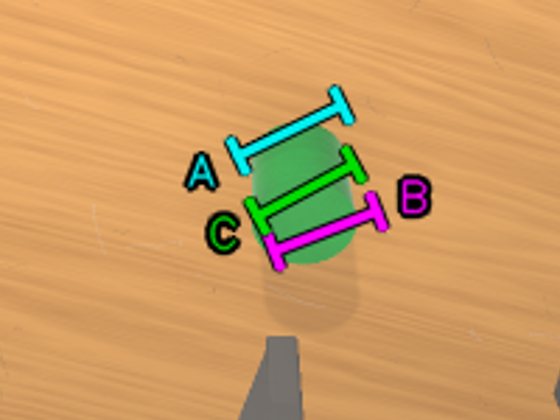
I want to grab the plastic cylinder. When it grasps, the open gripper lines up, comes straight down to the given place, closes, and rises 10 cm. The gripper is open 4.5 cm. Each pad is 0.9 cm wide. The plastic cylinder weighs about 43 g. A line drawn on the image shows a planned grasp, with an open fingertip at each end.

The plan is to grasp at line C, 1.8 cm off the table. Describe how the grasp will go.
It's held firmly, and lifts cleanly.
